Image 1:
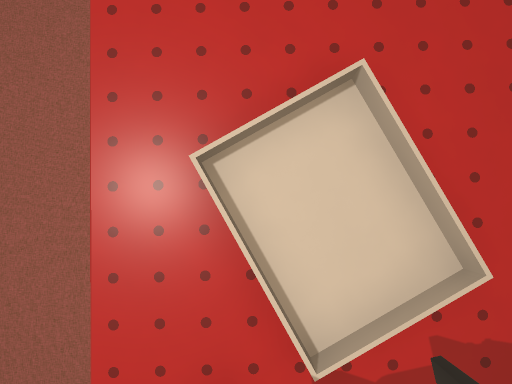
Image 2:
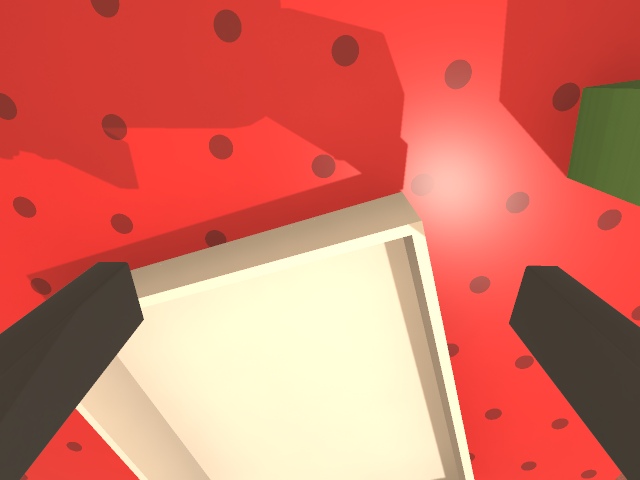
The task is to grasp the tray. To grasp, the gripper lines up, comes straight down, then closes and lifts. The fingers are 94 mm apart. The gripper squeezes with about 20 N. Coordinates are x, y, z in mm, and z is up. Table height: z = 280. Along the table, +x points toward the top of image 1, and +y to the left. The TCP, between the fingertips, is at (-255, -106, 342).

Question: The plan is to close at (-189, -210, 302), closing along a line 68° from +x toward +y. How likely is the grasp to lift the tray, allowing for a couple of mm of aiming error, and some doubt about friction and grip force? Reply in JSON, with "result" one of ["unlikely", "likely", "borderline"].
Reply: {"result": "likely"}
